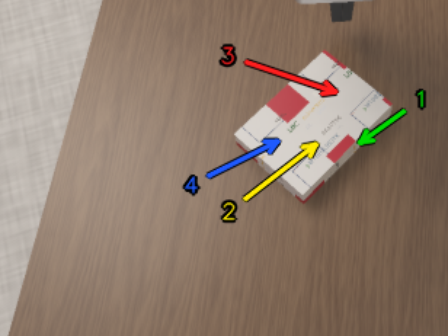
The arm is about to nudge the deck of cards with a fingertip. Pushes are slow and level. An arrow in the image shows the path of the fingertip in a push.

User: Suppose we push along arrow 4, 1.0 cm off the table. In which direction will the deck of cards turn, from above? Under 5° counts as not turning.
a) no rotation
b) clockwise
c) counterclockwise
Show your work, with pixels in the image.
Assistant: The push goes from (208, 175) to (277, 141).
In the image, it goes mostly right.
The center of mass is at (314, 124).
The push's line passes through the center of mass.
Pushing right, through the center of mass, slides it with almost no turn.
Answer: a
